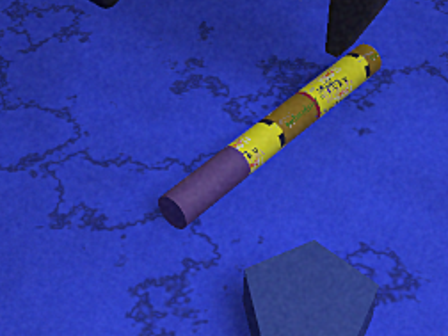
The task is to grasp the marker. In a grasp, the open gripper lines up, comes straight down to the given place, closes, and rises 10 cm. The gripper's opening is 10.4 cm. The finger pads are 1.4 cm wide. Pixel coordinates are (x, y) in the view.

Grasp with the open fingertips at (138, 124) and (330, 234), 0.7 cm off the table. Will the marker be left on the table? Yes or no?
No
